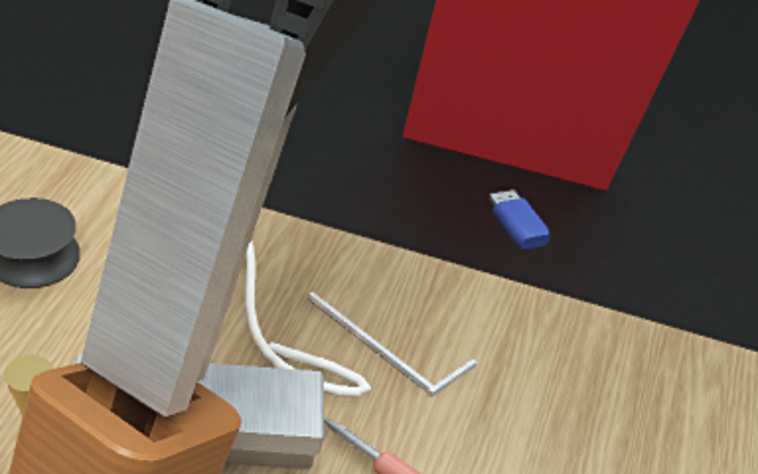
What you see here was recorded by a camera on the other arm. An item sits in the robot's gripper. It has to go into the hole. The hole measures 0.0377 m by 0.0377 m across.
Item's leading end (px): (156, 382)
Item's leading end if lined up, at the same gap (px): (149, 386)
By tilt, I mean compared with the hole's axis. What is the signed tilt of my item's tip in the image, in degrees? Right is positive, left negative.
2°
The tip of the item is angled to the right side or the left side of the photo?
It is angled to the right side.
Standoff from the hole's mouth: 3.2 mm
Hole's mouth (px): (146, 396)
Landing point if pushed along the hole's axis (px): (153, 391)
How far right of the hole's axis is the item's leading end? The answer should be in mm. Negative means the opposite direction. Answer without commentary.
1.4
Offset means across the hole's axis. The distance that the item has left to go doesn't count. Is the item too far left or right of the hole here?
right
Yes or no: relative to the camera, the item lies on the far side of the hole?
Yes
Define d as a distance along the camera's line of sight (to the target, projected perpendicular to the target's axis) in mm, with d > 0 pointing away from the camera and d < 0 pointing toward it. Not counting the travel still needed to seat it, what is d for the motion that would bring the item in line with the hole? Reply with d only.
-4.6
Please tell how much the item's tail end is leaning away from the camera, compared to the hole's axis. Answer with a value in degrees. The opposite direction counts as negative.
1
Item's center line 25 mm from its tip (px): (179, 306)
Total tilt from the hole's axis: 2 degrees
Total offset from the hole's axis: 4.8 mm
